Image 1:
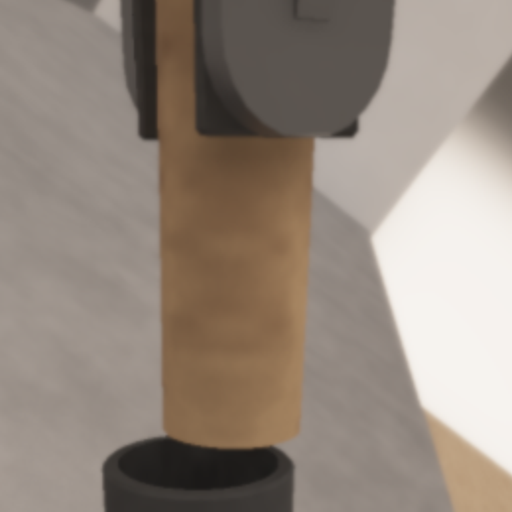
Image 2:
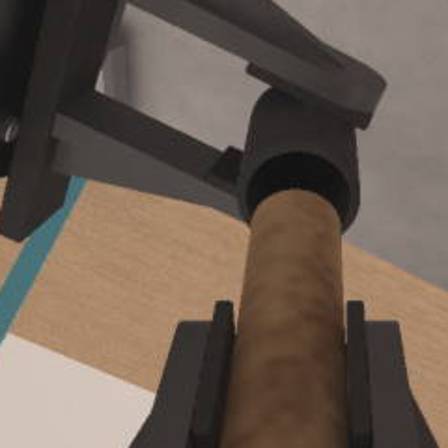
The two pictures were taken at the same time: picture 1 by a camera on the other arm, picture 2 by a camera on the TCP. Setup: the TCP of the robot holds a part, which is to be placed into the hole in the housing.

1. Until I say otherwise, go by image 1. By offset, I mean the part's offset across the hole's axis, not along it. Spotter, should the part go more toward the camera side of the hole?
Yes
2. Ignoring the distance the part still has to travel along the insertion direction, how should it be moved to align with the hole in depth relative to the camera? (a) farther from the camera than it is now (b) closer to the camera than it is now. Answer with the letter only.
b
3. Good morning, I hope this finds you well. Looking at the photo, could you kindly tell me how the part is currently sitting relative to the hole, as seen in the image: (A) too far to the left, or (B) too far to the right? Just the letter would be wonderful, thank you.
B
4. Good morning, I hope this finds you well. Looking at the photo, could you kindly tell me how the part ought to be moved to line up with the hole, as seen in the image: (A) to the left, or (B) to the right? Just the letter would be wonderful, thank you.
A
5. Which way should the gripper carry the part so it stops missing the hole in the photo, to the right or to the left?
It should carry it to the left.
